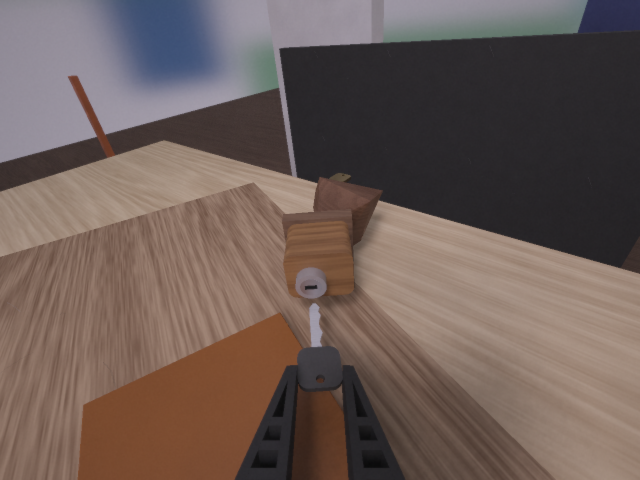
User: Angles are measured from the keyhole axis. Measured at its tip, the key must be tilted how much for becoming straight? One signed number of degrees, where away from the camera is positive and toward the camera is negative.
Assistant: +3°
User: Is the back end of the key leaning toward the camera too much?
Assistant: No
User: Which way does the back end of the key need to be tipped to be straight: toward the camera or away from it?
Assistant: The back end needs to be tipped toward the camera.
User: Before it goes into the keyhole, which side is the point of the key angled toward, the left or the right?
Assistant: It's angled toward the left.
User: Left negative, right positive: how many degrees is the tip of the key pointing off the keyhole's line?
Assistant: -4°
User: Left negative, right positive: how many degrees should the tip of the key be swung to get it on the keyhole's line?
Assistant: 4°
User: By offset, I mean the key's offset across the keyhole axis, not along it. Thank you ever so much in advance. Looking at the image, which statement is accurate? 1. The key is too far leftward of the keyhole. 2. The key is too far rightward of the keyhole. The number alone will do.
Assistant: 2
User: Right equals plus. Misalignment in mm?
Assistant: 2 mm
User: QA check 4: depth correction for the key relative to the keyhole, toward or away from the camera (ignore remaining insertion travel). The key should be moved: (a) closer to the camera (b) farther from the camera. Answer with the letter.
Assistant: a
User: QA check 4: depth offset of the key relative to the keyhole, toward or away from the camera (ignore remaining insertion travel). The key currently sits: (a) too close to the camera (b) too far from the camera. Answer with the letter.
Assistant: b
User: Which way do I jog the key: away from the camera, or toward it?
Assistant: toward
